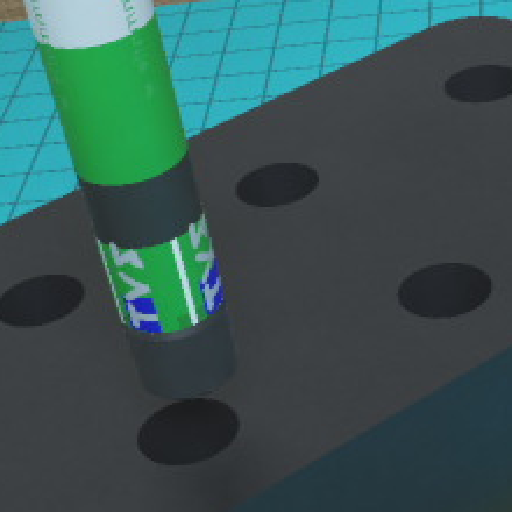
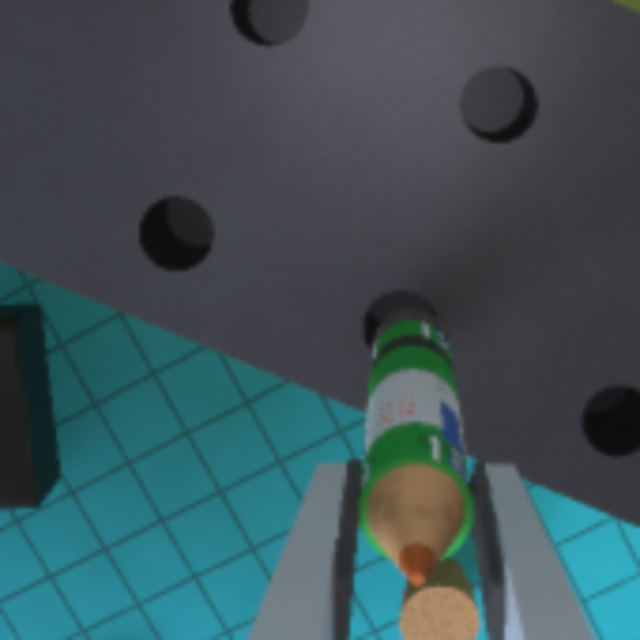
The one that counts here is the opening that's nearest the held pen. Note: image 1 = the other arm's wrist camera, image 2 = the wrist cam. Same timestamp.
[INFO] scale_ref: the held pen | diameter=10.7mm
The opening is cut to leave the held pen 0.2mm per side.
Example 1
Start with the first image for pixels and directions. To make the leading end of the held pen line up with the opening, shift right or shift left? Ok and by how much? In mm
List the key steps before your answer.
Leading end at (190, 373), opening at (188, 431)
Gap along the axis ≈ 6.9 mm
Pushed straight in, it lands at (204, 424)
Its miss has a component of 17.3 px right
Scale that way ≈ 9.38 px/mm
Offset = 17.3 / 9.38 = 1.8 mm
=> Left, 1.8 mm
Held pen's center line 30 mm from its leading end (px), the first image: (119, 114)
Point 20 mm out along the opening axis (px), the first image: (144, 276)
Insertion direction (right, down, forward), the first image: [0.12, 0.74, 0.67]
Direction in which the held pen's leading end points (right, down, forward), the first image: [0.12, 0.74, 0.67]
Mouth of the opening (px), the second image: (400, 327)
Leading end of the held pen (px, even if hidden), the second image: (411, 344)
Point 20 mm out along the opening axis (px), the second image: (400, 357)
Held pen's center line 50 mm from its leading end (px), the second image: (414, 439)
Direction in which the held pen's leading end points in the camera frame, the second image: [0.02, -0.28, 0.96]
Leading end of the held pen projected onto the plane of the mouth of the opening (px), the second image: (411, 334)
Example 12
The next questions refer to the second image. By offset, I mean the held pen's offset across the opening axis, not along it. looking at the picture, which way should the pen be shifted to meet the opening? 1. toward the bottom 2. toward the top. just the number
2
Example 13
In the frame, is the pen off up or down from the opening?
down
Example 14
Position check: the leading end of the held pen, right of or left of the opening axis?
Right
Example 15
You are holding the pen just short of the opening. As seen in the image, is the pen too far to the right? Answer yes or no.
Yes
